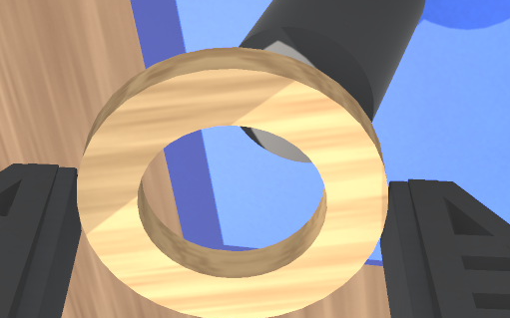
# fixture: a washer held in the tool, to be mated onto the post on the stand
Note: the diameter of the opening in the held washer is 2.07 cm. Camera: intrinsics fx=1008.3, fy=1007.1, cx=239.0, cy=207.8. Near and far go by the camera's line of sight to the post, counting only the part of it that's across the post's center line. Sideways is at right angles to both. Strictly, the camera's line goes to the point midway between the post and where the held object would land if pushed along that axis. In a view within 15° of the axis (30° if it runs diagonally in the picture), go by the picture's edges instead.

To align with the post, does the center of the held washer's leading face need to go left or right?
right
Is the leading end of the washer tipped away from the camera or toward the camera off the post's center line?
away
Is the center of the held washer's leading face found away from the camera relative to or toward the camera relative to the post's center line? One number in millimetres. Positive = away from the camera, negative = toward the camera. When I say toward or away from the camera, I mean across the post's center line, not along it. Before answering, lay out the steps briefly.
Leading end at [233, 180], post at [297, 97]
Gap along the axis ≈ 7.0 mm
Pushed straight on, it lands at [253, 147]
Its miss has a component of 65.6 px away from the camera
Scale that way ≈ 6.99 px/mm
Offset = 65.6 / 6.99 = 9.4 mm
Answer: 9.4
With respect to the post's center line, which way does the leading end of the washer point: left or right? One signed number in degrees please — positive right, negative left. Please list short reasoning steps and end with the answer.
Leading end at [233, 180]
10 mm back along its center line: [230, 235]
If it were straight, that would be at [201, 232]
The difference has a component of 26.7 px right
At about 9.49 px/mm, that's 26.7 / 9.49 = 2.8 mm
Its rear end leans asin(2.8 / 10) = 16° that way, so its leading end points left
Answer: -16
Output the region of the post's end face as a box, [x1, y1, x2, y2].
[224, 27, 373, 162]
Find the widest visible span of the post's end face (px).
155 px
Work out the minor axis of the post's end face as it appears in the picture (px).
128 px
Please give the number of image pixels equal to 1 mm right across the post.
8.9
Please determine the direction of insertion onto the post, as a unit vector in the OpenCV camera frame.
[0.34, -0.58, 0.75]
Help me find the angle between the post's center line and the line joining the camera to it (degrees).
35 degrees
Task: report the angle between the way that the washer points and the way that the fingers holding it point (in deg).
0 degrees
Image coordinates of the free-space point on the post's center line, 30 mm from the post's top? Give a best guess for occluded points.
[200, 262]
